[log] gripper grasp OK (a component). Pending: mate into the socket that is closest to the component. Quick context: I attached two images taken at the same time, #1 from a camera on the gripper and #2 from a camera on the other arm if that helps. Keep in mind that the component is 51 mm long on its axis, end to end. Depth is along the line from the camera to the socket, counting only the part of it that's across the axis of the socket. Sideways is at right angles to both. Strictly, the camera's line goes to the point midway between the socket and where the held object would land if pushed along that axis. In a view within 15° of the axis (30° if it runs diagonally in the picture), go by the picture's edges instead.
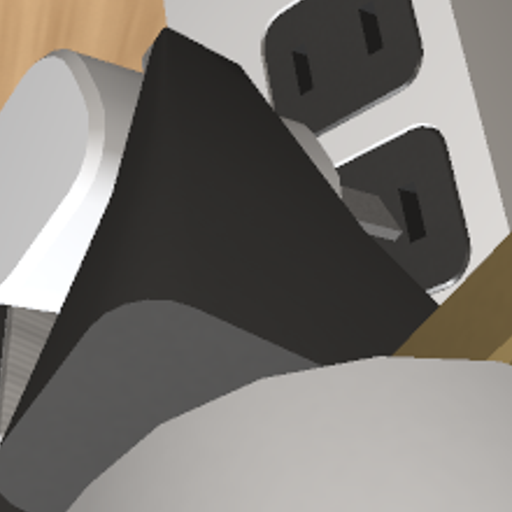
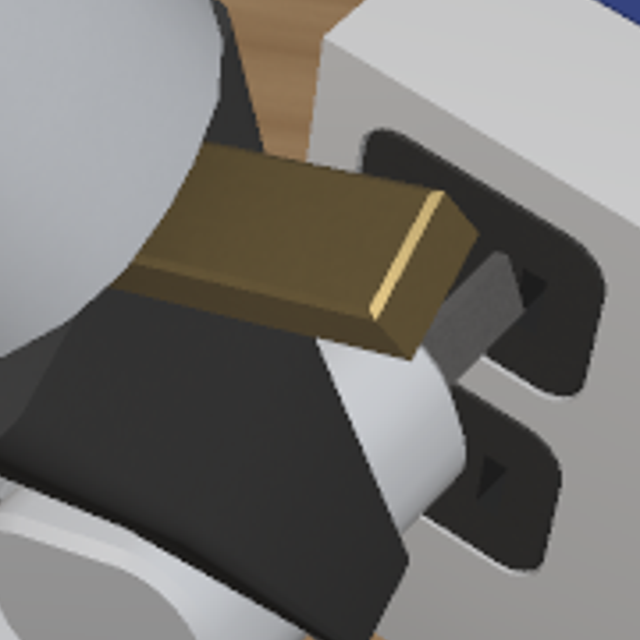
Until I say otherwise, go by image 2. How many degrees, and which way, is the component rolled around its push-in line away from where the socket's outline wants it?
24.2° counterclockwise.
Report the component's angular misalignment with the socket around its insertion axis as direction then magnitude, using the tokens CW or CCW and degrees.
CCW 24.2
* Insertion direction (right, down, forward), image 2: [0.60, -0.60, 0.52]
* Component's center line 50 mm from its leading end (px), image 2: (101, 622)
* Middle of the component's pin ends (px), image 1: (356, 253)
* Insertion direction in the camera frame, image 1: [0.79, 0.17, 0.59]
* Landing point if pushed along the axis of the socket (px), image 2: (480, 241)
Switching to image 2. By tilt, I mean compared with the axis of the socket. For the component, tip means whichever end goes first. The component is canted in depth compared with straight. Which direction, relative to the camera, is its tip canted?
Toward the camera
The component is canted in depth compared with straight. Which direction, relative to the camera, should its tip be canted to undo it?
Away from the camera
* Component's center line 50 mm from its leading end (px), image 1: (21, 175)
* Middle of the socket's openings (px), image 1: (373, 229)
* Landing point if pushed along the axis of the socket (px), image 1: (376, 257)
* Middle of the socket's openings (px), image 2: (472, 266)
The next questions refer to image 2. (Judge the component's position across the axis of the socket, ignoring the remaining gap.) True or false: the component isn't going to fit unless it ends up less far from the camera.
False
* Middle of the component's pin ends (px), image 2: (455, 265)
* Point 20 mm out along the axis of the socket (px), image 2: (339, 395)
